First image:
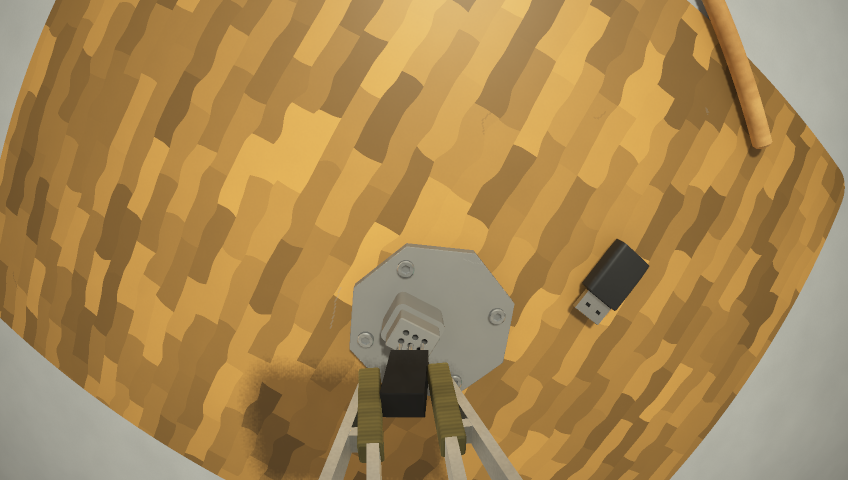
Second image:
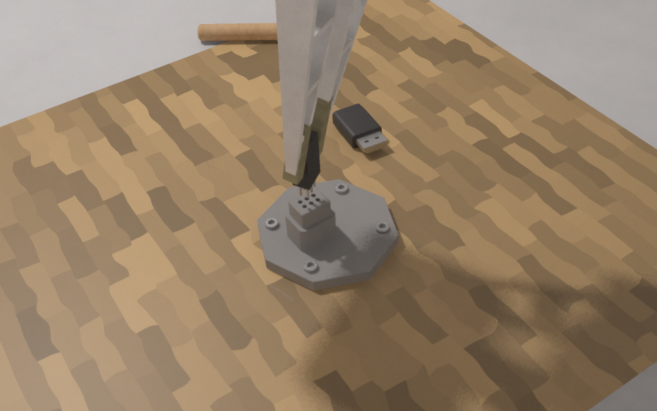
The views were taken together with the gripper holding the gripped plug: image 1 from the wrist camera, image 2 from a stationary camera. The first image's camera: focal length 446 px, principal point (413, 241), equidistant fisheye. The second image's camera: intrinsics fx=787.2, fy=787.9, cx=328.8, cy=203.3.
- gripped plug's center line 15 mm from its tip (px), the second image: (305, 166)
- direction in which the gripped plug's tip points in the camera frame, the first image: [0.07, -0.24, 0.97]

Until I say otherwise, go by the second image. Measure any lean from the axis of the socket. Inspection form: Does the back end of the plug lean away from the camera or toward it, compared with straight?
The back end leans 5° toward the camera.

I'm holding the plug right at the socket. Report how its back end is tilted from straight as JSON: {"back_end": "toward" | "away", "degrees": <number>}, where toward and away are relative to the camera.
{"back_end": "toward", "degrees": 5}
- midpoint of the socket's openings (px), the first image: (412, 341)
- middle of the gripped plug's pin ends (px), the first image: (411, 349)
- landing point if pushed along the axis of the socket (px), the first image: (411, 341)
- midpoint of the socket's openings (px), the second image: (309, 200)
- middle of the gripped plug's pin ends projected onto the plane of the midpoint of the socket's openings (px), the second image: (308, 201)
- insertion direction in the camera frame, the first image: [-0.01, -0.21, 0.98]
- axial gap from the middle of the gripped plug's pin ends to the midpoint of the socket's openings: 6.6 mm
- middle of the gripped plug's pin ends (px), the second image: (307, 190)
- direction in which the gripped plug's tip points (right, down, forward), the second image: [0.04, 0.65, 0.76]

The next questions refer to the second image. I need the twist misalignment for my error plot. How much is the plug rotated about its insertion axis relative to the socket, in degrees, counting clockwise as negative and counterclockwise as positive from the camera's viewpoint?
31°
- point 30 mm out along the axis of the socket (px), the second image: (305, 148)
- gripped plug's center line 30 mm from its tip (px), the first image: (403, 402)
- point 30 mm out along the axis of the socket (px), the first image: (413, 387)
